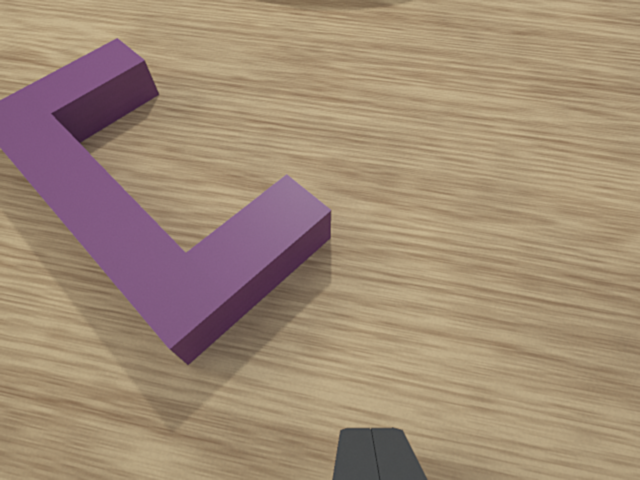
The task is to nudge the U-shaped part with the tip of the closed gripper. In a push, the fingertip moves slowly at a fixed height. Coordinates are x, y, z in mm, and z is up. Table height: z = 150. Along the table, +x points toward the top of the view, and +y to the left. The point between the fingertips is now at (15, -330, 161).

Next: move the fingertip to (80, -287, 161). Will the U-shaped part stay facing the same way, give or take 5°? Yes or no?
No

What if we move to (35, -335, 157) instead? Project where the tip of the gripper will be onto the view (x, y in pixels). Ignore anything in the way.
(384, 355)

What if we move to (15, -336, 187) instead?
(417, 416)

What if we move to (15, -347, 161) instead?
(443, 435)
